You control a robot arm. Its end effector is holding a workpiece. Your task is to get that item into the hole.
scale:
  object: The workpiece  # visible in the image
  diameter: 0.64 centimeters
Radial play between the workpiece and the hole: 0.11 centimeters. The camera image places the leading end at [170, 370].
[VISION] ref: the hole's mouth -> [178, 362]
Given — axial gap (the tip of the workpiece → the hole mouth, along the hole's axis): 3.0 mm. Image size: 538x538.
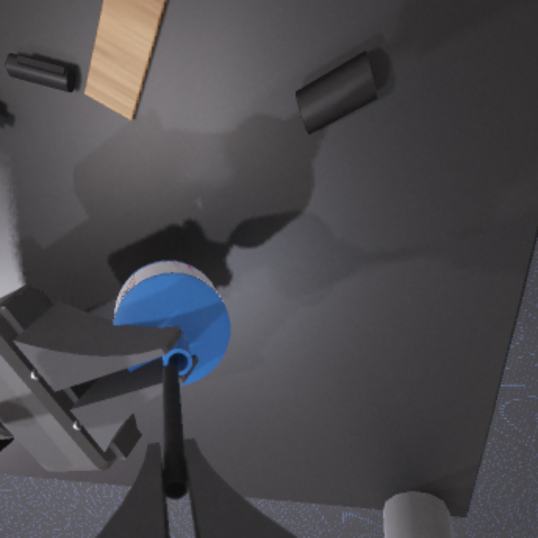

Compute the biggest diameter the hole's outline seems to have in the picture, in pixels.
21 px

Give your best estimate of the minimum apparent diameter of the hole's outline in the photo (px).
19 px

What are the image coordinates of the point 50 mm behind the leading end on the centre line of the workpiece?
[173, 438]

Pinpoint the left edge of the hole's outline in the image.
[167, 364]

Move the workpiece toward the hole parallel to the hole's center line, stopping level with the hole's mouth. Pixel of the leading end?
[170, 367]

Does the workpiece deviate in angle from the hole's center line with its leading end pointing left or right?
Right

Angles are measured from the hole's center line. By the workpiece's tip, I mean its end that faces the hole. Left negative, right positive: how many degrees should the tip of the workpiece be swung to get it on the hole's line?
-3°

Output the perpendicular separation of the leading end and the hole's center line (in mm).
4.0 mm

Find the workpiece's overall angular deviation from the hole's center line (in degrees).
3°
